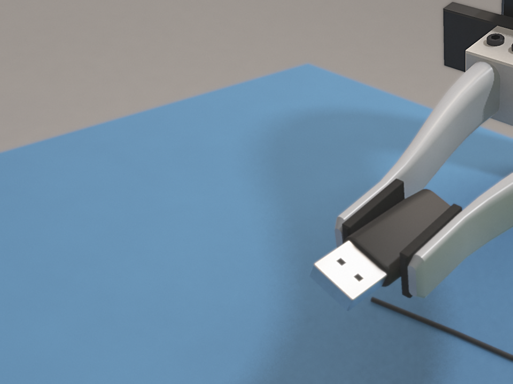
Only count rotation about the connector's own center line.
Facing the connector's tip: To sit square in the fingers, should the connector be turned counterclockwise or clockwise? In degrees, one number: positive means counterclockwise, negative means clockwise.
19
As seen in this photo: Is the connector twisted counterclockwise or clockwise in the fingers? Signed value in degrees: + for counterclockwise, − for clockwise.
-19
